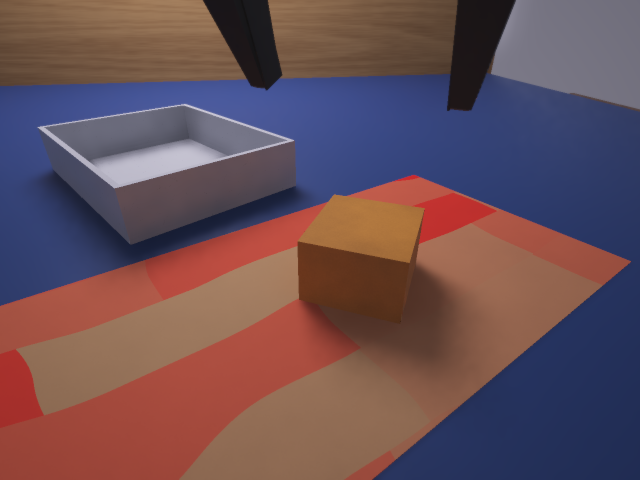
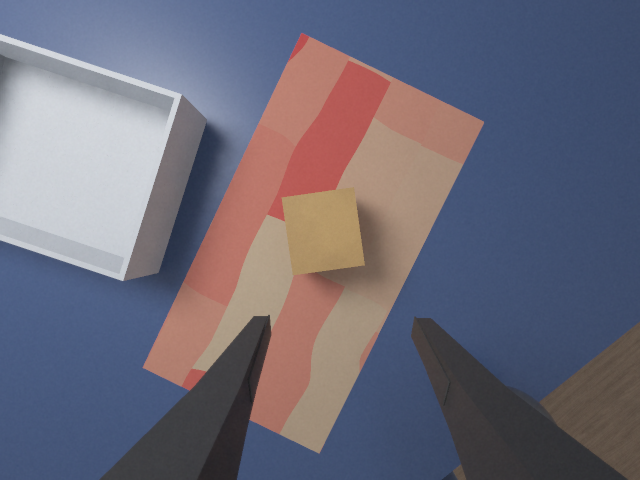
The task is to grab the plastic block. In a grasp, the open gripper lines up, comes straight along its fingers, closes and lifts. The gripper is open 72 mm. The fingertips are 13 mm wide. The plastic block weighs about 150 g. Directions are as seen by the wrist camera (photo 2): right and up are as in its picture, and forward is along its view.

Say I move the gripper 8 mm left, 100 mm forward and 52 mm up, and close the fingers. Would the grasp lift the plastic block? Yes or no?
Yes

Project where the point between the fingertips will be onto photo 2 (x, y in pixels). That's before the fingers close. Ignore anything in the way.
[322, 231]

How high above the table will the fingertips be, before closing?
23 mm

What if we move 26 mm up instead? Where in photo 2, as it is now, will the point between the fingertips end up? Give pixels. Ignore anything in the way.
[340, 274]

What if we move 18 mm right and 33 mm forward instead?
[364, 307]
